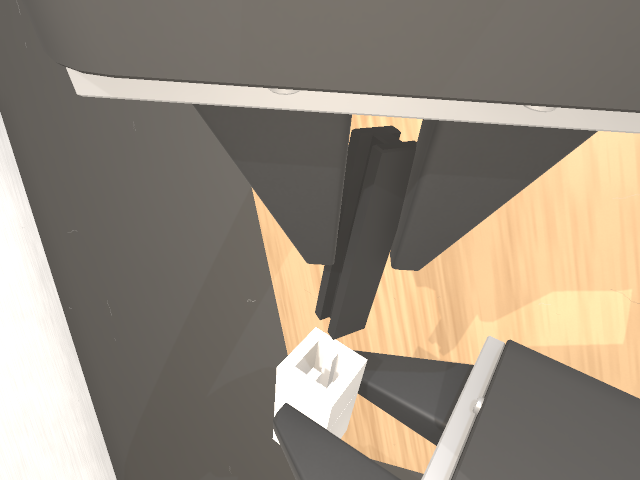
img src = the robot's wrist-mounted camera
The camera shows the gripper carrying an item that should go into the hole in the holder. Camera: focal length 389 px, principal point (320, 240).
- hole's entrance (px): (323, 362)
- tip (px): (339, 321)
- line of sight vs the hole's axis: 35.0°
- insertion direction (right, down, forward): [-0.10, 0.78, 0.61]
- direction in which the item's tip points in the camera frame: [-0.14, 0.78, 0.61]
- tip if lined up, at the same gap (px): (327, 336)
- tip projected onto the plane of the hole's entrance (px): (333, 347)
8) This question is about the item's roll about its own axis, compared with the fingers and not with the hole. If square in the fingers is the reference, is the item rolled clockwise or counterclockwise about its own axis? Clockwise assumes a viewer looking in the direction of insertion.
counterclockwise
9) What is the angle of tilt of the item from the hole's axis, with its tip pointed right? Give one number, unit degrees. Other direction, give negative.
-2.4
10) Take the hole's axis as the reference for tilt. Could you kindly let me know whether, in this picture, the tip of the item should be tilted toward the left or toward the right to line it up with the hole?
The tip should be tilted toward the right.
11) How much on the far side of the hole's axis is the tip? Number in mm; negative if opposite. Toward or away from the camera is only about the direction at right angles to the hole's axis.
+6.1
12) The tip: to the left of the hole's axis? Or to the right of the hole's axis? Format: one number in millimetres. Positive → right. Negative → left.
+2.4
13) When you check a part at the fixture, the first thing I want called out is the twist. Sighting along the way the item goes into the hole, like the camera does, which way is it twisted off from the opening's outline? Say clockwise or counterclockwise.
clockwise
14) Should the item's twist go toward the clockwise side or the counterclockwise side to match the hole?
counterclockwise
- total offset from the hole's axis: 6.5 mm
